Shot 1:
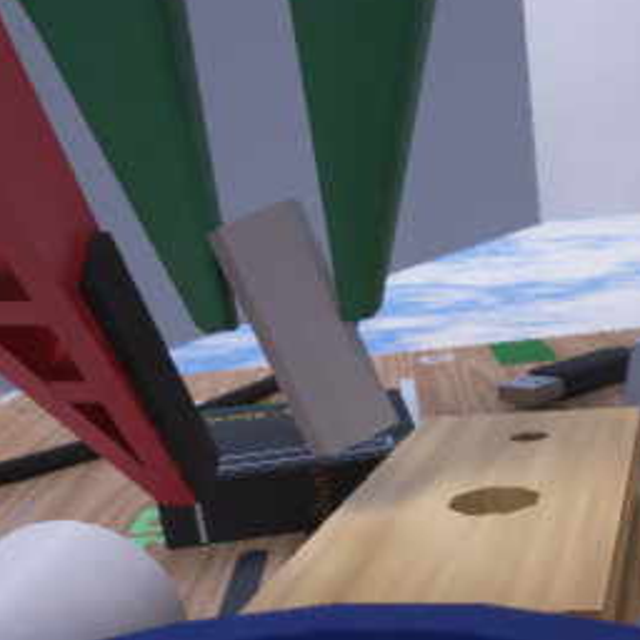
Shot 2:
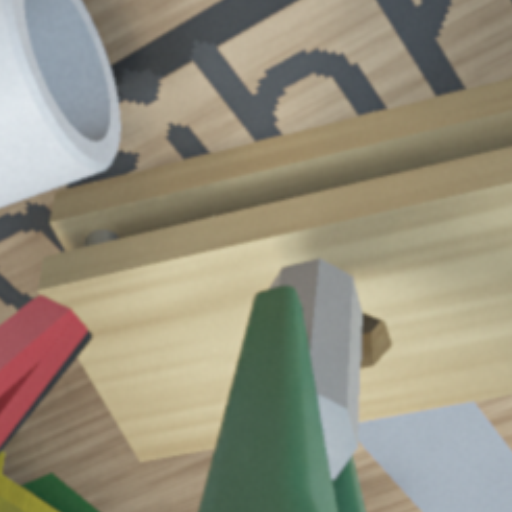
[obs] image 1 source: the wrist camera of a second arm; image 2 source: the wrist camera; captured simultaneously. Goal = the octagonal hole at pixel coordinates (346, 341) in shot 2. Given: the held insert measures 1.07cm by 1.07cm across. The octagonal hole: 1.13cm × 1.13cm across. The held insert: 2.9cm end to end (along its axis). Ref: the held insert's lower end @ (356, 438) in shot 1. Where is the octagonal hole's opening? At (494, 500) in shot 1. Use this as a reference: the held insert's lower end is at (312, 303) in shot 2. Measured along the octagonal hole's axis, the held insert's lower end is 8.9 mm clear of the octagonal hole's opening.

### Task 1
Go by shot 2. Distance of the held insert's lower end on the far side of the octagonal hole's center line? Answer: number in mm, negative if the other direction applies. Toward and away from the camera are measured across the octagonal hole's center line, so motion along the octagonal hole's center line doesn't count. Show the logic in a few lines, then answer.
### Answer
Shot 2: tip at (312, 303), octagonal hole at (346, 341)
Shot 1: tip at (356, 438), octagonal hole at (494, 500)
Let g be the gap along the axis, d the offset away from shot 2's camera, and s the offset to the right in shot 2
s ≈ -3.9 mm
In shot 2 it looks -4.7 mm out along the axis: 0.73 g + 0.69 d + 0.01 s = -4.7
In shot 1 it looks 9.4 mm out along the axis: 0.95 g - 0.12 d + 0.27 s = 9.4
Solving: g = 9.0 mm, d = -16.2 mm
Answer: -16.2

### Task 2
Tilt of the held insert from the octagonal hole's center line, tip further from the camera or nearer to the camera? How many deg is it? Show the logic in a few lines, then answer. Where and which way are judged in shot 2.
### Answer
Tip at (312, 303)
10 mm back along its center line: (308, 345)
If it were straight, that would be at (314, 366)
The difference has a component of 18.8 px nearer to the camera
At about 6.19 px/mm, that's 18.8 / 6.19 = 3.0 mm
Its tail end leans asin(3.0 / 10) = 17° that way, so its tip points further from the camera
Answer: further, 17°

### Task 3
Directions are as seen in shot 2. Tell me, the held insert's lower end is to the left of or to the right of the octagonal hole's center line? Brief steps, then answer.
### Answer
Tip at (312, 303), octagonal hole at (346, 341)
Gap along the axis ≈ 8.9 mm
Pushed straight in, it lands at (311, 251)
Its miss has a component of 31.3 px to the left
Scale that way ≈ 7.98 px/mm
Offset = 31.3 / 7.98 = 3.9 mm
Answer: left

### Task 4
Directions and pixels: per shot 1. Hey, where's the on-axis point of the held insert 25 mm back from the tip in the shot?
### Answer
(266, 246)

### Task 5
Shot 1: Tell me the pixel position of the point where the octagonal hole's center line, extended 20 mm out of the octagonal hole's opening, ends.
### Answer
(478, 342)

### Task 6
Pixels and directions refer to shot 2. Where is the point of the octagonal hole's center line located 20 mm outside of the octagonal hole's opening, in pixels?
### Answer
(352, 462)

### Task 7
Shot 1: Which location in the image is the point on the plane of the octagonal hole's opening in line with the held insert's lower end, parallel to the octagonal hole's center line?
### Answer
(366, 505)
